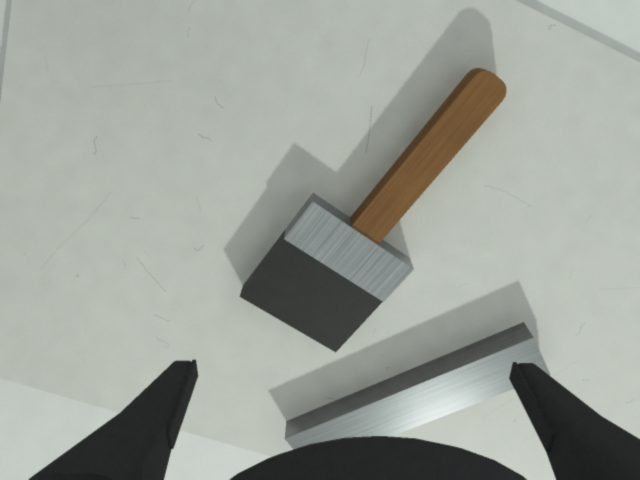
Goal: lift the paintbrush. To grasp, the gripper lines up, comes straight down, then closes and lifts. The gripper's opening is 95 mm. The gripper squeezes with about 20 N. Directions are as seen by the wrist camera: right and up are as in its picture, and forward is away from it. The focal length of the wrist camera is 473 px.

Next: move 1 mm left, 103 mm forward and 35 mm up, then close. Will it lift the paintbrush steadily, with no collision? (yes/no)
no

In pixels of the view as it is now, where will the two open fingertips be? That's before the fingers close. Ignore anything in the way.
(246, 246) and (428, 247)
